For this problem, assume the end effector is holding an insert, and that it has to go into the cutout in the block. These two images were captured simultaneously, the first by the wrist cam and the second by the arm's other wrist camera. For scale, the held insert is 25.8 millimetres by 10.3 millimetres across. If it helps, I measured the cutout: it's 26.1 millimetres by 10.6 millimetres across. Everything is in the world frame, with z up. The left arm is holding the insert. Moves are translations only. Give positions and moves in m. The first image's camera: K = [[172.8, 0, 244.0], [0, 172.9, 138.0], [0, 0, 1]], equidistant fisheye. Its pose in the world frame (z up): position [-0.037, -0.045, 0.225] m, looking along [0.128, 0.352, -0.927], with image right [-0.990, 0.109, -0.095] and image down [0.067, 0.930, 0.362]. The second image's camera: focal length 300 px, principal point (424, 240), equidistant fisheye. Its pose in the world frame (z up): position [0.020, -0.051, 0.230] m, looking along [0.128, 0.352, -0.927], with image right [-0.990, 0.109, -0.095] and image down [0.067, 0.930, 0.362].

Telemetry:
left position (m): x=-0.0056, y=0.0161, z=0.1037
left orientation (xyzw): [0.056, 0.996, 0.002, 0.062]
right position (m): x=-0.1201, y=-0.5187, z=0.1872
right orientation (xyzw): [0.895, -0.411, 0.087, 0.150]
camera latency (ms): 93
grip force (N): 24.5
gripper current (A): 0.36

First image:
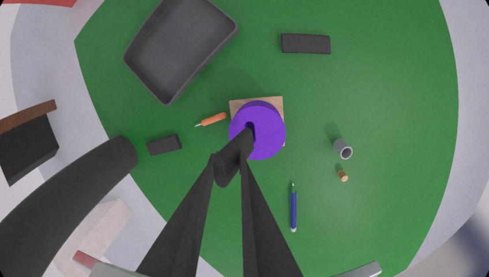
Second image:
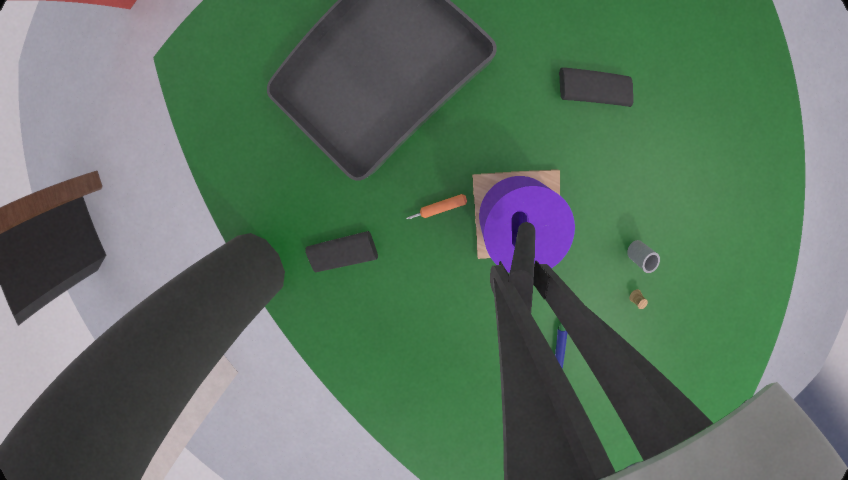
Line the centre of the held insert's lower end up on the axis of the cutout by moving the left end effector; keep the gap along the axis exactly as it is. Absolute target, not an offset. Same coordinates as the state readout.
x=-0.0056, y=0.0161, z=0.1037
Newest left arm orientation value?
[0.056, 0.996, 0.002, 0.062]
